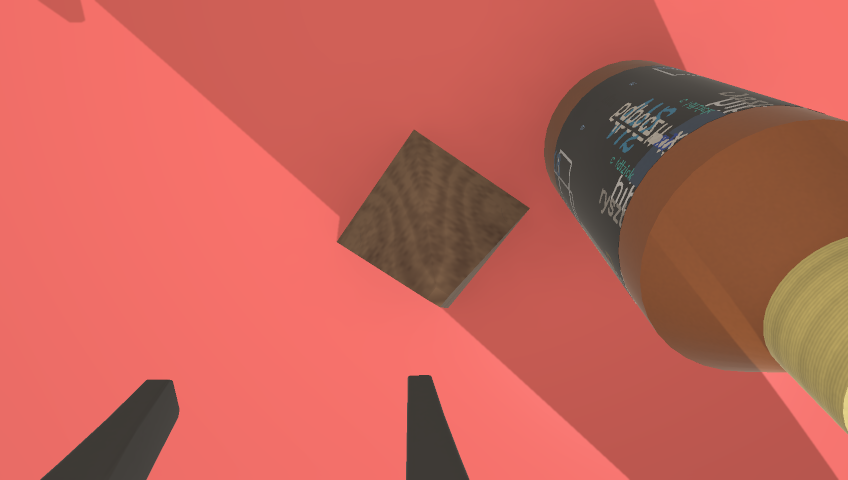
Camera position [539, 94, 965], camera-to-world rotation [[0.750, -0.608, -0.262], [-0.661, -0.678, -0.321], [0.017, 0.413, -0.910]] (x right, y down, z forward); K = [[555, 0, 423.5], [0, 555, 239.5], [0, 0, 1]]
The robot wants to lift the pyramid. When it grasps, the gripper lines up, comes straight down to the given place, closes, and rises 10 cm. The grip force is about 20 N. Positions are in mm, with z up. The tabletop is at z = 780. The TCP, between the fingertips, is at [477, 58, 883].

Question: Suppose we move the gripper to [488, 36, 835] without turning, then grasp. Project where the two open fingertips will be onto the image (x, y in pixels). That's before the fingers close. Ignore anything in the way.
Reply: [335, 302] and [493, 300]

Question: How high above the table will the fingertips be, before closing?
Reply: 55 mm

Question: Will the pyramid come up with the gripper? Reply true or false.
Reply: false
